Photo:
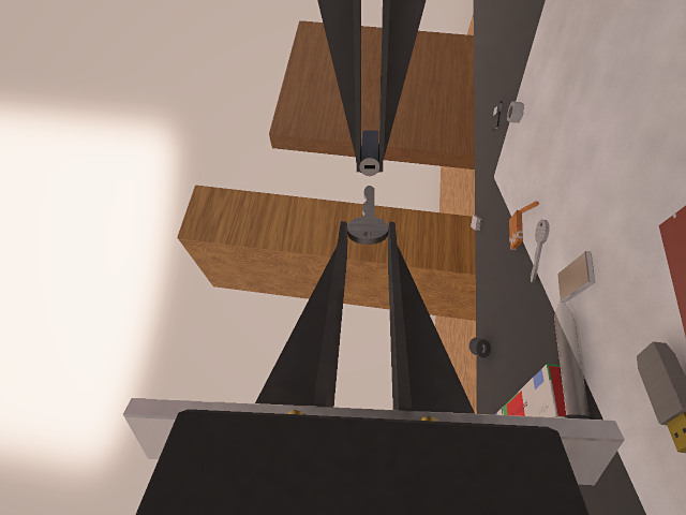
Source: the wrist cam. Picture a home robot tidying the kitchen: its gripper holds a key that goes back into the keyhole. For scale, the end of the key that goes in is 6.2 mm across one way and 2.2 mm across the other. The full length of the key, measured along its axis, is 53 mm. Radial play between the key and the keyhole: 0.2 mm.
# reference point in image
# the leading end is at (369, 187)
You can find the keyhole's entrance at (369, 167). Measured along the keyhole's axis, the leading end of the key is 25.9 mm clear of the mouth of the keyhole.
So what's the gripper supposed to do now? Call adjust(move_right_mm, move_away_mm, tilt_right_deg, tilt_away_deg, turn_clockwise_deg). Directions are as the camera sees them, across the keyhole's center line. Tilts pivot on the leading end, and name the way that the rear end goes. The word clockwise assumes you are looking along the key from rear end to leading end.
adjust(0.0, 0.0, 0, 0, 0)
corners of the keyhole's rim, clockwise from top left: (364, 165), (375, 165), (375, 169), (364, 169)
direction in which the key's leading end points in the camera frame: [0.08, -0.59, 0.81]
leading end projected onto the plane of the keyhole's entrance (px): (369, 167)
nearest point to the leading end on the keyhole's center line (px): (369, 187)
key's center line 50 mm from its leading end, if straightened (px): (367, 237)
